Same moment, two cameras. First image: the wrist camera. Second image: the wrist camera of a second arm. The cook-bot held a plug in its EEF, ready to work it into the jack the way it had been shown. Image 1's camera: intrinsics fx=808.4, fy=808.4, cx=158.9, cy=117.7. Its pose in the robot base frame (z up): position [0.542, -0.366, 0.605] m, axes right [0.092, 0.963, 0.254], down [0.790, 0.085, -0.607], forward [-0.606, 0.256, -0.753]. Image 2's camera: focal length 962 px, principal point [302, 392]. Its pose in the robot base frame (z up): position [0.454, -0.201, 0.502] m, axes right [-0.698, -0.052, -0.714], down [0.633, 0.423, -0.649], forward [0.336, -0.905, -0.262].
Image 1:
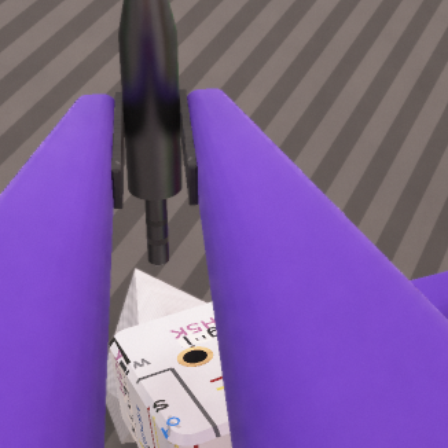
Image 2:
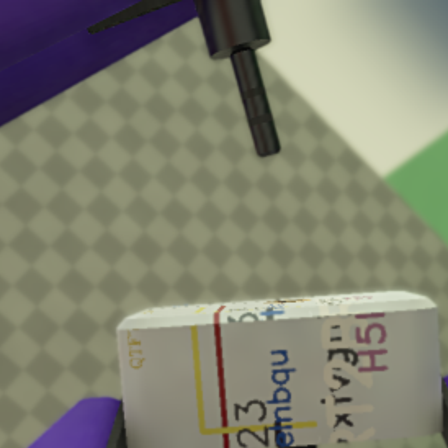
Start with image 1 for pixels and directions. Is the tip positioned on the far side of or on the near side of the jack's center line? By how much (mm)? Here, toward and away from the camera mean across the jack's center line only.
near side, 1.9 mm
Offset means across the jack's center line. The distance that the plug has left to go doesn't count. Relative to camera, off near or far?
Near
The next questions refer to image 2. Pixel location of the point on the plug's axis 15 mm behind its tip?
[238, 42]
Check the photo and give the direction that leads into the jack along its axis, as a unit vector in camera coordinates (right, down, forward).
[0.07, 0.99, 0.14]
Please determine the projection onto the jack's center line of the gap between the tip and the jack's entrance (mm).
19.3 mm
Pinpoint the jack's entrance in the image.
[287, 301]
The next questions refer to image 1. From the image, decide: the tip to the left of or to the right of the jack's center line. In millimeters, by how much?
left, 3.5 mm
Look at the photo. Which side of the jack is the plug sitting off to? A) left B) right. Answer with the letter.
A
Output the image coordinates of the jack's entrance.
[195, 356]
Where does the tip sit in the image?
[158, 261]
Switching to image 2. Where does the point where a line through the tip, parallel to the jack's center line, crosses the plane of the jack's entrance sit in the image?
[280, 300]
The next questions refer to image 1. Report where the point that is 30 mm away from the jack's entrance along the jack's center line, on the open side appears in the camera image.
[169, 192]
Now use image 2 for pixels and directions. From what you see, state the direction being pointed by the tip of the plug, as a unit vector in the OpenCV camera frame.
[0.27, 0.95, 0.18]
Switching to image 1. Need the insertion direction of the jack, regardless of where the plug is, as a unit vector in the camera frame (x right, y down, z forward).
[0.15, 0.96, 0.24]
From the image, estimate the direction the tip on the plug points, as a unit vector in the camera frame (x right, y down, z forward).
[0.04, 0.91, 0.41]
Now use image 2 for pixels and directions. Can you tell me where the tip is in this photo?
[270, 155]
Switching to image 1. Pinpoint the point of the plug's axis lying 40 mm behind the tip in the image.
[147, 27]
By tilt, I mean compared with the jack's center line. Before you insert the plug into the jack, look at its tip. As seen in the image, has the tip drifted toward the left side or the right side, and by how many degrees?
The left side, 6 degrees
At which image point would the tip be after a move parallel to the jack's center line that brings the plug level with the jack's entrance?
[175, 366]
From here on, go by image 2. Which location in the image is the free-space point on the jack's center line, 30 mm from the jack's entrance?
[270, 66]
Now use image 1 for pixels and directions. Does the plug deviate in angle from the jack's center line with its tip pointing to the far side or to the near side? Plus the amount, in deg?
far side, 11°
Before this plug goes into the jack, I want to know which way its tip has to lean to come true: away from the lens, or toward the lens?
Toward the lens
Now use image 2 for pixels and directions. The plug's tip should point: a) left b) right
a
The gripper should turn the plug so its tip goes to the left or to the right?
So the tip goes to the left.
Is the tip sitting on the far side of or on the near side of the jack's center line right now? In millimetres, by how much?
far side, 3.9 mm
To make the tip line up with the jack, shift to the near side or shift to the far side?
near side
